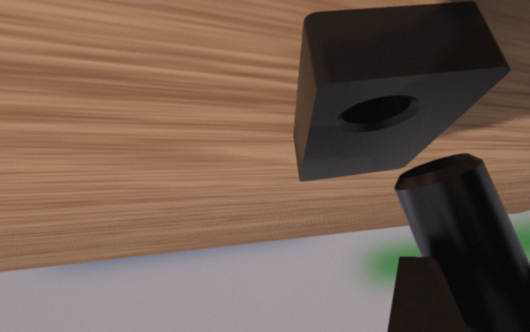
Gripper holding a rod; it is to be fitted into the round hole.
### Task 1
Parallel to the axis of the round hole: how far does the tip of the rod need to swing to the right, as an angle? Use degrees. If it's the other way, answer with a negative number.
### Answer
6

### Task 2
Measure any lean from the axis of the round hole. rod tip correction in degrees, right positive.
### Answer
6

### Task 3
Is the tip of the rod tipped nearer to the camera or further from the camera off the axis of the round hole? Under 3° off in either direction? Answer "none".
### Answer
Nearer

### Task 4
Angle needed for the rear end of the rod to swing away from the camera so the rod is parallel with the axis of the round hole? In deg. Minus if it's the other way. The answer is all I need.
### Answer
-20

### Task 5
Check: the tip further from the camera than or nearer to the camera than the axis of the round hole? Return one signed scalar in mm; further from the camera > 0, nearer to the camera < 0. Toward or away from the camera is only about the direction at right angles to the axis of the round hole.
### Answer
-10

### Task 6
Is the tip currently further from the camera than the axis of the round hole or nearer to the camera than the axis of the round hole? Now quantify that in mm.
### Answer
10 mm nearer

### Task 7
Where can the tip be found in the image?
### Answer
[433, 165]

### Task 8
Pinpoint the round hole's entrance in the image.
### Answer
[377, 115]

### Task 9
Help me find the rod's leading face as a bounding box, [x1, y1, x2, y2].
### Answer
[399, 153, 469, 178]

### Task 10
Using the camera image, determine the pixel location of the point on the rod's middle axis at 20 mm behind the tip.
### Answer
[471, 256]

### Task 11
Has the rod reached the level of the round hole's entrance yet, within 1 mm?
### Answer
No

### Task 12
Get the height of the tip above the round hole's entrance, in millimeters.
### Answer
19

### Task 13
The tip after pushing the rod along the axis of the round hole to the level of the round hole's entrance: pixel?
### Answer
[408, 92]
